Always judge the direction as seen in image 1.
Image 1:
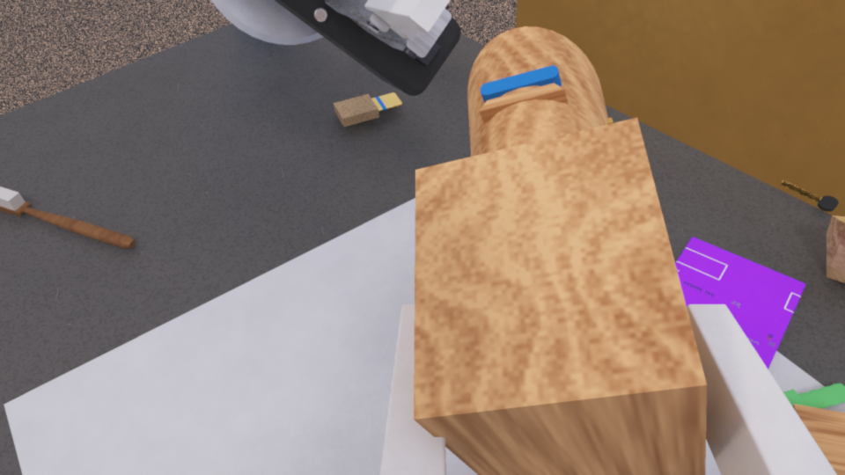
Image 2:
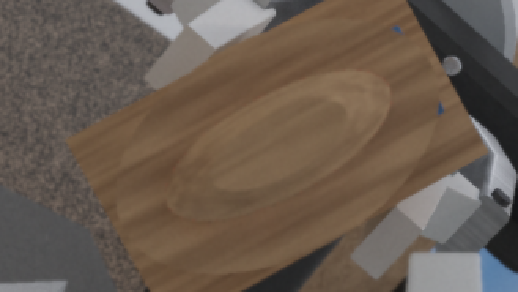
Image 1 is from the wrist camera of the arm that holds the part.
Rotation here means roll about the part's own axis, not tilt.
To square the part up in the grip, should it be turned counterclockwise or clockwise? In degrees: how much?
20.0° clockwise
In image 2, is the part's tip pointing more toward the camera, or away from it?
toward
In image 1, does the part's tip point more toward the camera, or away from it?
away
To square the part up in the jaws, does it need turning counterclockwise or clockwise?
clockwise
